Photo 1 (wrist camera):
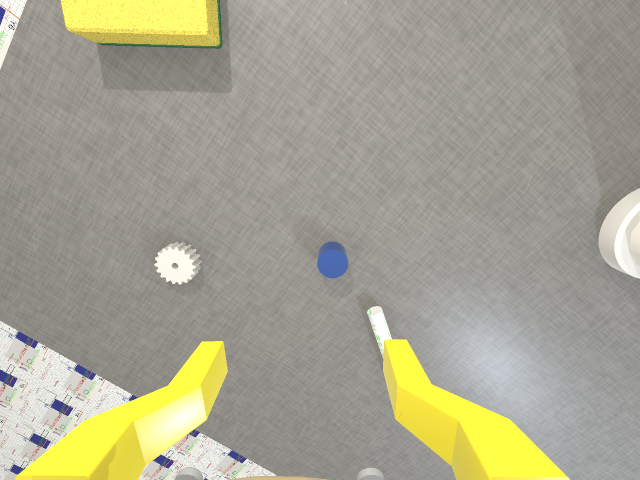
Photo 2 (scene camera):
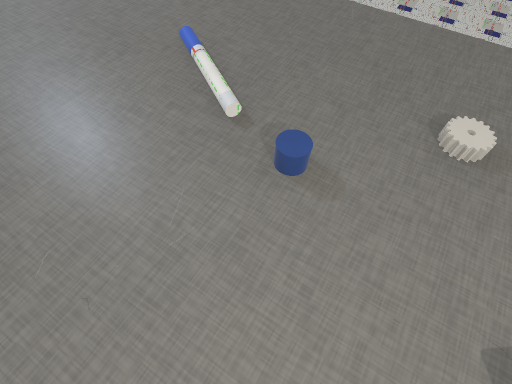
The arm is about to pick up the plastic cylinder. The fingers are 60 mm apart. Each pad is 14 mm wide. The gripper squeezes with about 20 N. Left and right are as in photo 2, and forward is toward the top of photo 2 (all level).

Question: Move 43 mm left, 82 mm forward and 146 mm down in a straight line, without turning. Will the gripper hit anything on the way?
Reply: No
